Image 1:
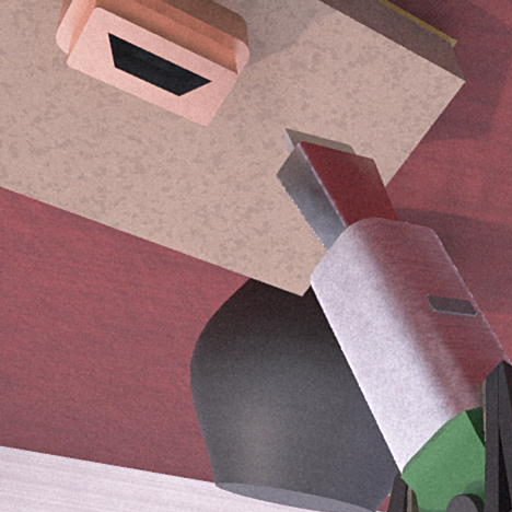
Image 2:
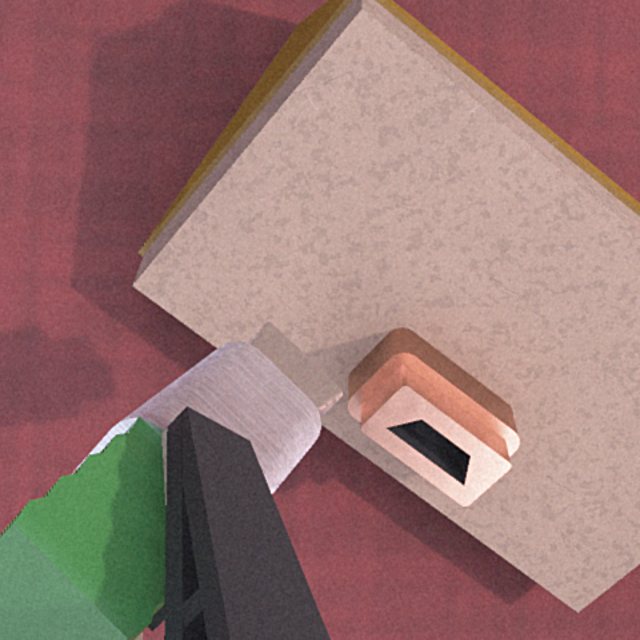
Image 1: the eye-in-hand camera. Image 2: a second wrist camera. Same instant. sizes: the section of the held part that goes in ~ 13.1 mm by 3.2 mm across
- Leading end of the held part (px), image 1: [313, 143]
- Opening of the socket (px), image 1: [154, 69]
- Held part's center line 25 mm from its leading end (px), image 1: [374, 258]
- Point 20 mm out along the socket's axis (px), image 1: [151, 147]
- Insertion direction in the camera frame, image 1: [-0.22, -0.66, 0.72]
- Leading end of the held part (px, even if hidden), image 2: [300, 363]
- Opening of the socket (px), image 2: [435, 447]
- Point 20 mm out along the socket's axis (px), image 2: [444, 525]
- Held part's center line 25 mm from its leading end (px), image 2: [247, 414]
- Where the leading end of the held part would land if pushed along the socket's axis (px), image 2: [300, 356]
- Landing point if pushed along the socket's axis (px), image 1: [311, 135]

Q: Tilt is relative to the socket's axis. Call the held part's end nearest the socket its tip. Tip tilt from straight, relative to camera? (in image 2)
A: 13° away from the camera.

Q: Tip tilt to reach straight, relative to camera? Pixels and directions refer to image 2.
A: 13° toward the camera.

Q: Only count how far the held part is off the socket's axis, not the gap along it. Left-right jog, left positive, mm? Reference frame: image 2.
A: -19.9 mm

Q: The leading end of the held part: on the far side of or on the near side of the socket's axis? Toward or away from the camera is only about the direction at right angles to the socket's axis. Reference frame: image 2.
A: Near side

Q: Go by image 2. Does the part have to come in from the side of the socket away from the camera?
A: No

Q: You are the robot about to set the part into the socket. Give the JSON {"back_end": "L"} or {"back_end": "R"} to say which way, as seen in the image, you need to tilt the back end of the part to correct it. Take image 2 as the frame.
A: {"back_end": "R"}

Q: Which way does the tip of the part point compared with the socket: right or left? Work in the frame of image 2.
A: Right
